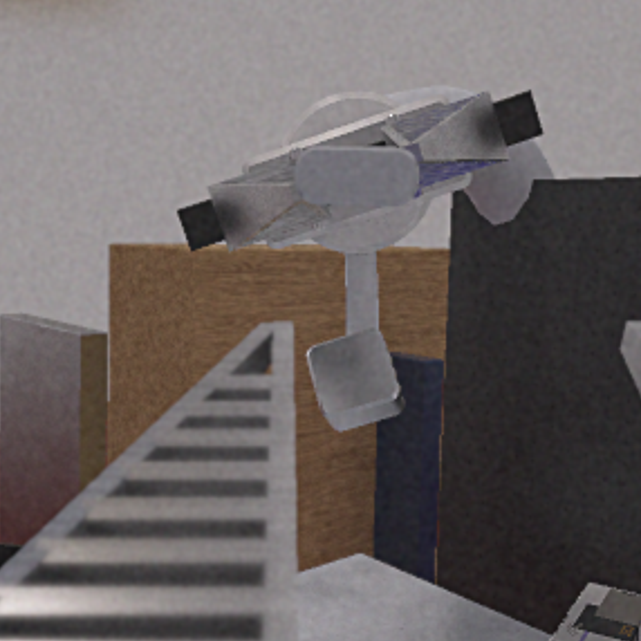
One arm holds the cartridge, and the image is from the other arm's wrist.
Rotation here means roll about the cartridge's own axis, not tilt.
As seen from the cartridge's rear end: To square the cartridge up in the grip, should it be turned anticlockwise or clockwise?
Clockwise

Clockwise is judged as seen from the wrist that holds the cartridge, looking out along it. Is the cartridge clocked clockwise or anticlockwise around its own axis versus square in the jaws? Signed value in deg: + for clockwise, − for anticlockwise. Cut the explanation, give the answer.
-20
